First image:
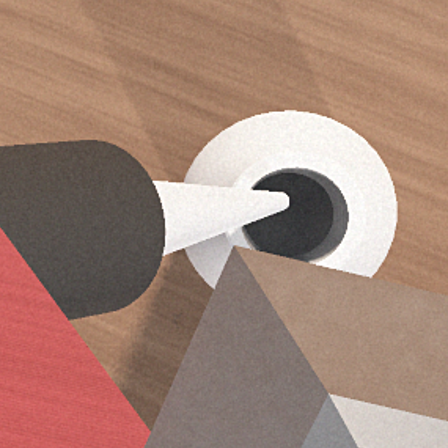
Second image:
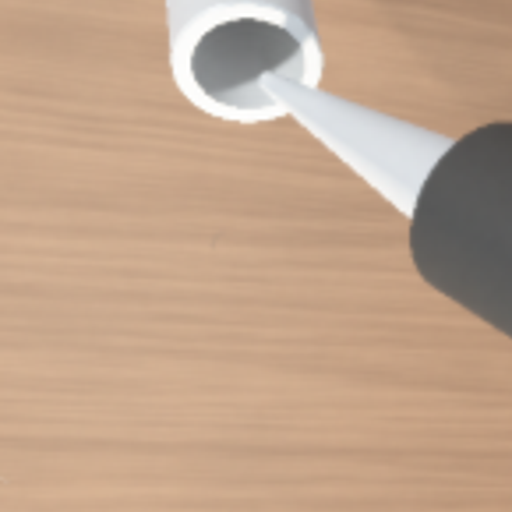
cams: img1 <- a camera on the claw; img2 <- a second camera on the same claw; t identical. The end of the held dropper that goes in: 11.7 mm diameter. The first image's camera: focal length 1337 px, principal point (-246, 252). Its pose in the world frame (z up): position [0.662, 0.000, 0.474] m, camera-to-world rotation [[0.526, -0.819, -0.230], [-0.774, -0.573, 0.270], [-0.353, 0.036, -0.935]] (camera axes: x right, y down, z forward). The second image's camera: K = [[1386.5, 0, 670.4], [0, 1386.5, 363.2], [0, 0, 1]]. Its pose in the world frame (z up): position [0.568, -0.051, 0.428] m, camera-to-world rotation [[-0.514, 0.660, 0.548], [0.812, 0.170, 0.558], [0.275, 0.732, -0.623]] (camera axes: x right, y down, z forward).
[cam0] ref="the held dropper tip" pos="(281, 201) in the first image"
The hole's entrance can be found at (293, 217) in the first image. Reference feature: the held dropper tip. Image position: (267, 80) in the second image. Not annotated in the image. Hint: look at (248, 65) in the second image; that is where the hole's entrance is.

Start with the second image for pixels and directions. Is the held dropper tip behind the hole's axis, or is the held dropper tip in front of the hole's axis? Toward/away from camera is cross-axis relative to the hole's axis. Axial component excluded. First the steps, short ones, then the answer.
Tip at (267, 80), hole at (248, 65)
Gap along the axis ≈ 0.8 mm
Pushed straight in, it lands at (266, 76)
Its miss has a component of 13.1 px away from the viewer
Scale that way ≈ 6.83 px/mm
Offset = 13.1 / 6.83 = 1.9 mm
=> Behind

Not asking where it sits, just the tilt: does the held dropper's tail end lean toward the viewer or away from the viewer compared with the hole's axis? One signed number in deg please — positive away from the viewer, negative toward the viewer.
-10

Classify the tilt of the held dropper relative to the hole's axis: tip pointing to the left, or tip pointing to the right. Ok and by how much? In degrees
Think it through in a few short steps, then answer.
Tip at (267, 80)
30 mm back along its center line: (426, 175)
If it were straight, that would be at (293, 247)
The difference has a component of 142.1 px to the right
At about 9.29 px/mm, that's 142.1 / 9.29 = 15.3 mm
Its tail end leans asin(15.3 / 30) = 31° that way, so its tip points to the left
=> 31° left

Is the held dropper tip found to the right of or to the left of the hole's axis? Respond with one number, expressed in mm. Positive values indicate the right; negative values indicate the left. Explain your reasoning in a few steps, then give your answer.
Tip at (267, 80), hole at (248, 65)
Gap along the axis ≈ 0.8 mm
Pushed straight in, it lands at (266, 76)
Its miss has a component of 15.7 px to the right
Scale that way ≈ 8.52 px/mm
Offset = 15.7 / 8.52 = 1.8 mm
=> 1.8
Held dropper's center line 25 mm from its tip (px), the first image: (167, 216)
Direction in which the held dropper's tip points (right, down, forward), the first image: [0.79, -0.10, 0.61]
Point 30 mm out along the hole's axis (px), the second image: (272, 232)
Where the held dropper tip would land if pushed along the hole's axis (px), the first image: (281, 201)

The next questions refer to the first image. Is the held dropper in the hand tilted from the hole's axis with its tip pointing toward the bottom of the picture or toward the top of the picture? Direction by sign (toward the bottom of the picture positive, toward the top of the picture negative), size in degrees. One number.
-4
